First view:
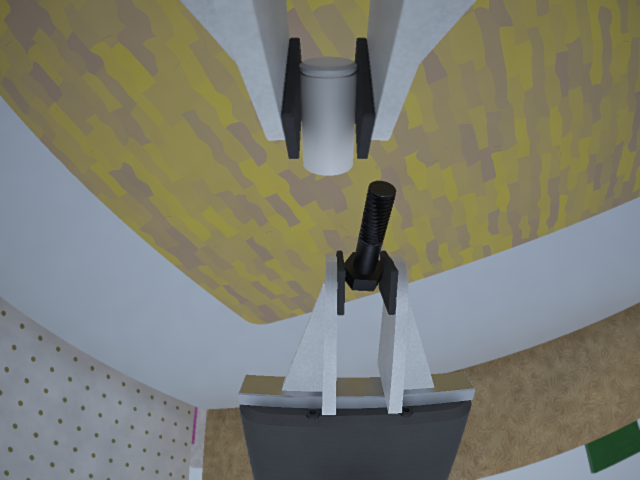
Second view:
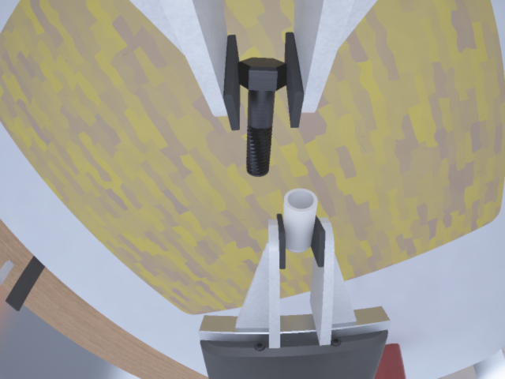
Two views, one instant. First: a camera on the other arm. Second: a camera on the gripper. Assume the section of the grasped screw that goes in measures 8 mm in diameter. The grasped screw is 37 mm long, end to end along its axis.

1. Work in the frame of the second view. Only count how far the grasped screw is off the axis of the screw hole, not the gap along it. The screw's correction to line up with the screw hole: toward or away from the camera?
Toward
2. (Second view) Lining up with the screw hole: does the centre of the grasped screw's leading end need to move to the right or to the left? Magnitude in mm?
Right, 15.0 mm
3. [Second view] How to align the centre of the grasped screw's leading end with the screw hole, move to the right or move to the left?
Right
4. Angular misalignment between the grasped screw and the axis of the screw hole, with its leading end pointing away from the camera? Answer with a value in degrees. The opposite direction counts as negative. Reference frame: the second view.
-0.5
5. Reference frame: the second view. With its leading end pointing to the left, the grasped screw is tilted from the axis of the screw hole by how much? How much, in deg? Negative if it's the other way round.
5.3
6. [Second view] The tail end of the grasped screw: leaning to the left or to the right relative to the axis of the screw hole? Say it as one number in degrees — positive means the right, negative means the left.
5.3
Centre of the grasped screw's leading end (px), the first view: [382, 187]
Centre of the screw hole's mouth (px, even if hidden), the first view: [328, 162]
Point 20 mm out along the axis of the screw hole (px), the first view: [328, 226]
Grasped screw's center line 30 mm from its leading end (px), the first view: [364, 264]
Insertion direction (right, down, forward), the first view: [0.00, -0.74, -0.67]
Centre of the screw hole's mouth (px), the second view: [300, 199]
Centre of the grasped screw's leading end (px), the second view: [257, 170]
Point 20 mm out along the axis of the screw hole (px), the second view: [304, 152]
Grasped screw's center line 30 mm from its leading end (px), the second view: [261, 85]
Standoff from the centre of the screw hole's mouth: 10.1 mm
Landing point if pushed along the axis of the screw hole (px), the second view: [259, 192]
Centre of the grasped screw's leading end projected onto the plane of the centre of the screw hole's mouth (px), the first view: [386, 155]
